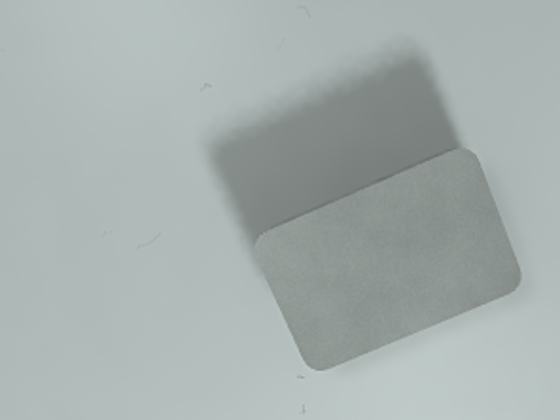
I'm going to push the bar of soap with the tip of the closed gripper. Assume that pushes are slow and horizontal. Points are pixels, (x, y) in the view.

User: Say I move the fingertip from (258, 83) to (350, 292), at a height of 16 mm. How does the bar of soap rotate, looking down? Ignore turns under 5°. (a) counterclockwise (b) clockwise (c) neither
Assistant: a

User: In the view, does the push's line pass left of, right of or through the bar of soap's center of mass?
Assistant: Left of it

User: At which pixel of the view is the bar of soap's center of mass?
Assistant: (386, 258)

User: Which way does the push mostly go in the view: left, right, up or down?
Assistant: down
